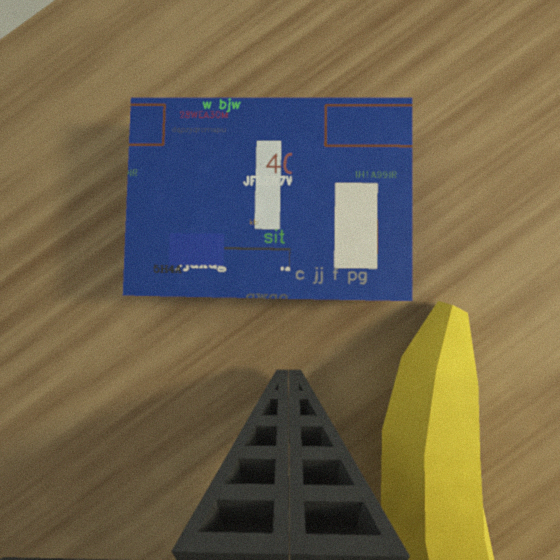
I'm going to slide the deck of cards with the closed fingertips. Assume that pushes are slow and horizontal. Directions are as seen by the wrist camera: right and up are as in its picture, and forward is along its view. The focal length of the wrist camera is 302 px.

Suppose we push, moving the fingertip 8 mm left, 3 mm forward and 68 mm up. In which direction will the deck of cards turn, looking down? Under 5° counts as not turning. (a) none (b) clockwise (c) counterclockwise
a

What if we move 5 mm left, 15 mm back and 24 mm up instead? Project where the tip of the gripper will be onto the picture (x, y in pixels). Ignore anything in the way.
(274, 323)
